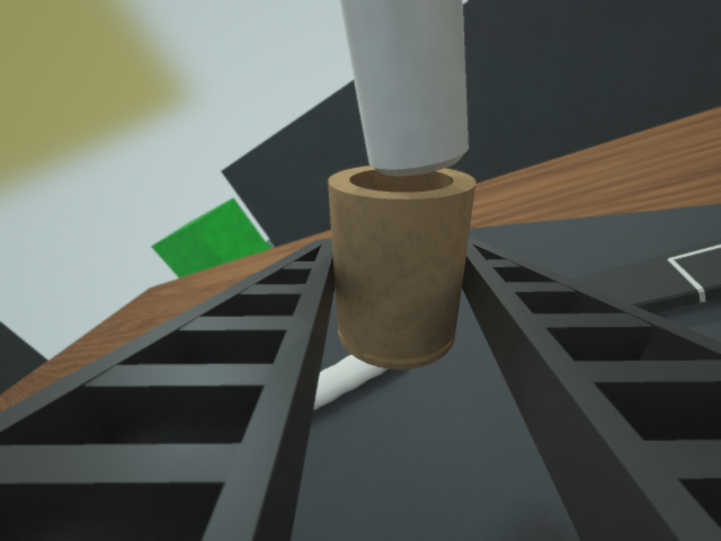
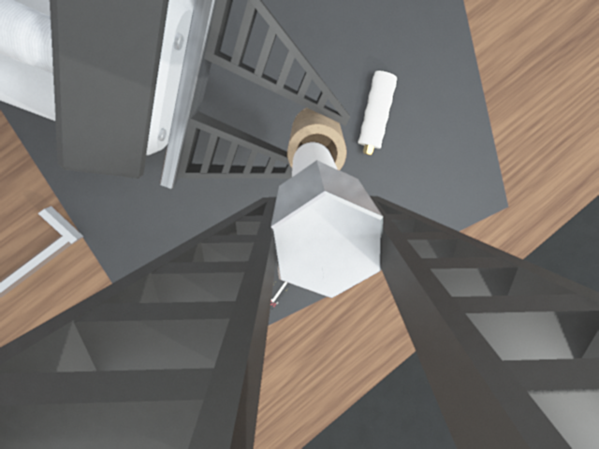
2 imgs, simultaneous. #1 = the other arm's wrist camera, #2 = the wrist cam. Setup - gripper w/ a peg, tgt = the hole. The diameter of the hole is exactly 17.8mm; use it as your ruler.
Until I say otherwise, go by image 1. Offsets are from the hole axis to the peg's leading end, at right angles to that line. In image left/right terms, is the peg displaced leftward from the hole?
No
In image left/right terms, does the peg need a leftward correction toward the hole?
Yes
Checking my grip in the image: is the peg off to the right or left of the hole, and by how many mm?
Right, 3 mm
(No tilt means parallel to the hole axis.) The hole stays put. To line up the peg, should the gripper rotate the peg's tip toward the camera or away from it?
Rotate the tip 3° toward the camera.
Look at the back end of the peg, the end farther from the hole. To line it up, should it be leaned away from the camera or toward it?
Away
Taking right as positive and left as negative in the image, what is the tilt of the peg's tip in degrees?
10°
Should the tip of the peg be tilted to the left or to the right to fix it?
The tip should be tilted to the left.
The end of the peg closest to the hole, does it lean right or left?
It leans right.
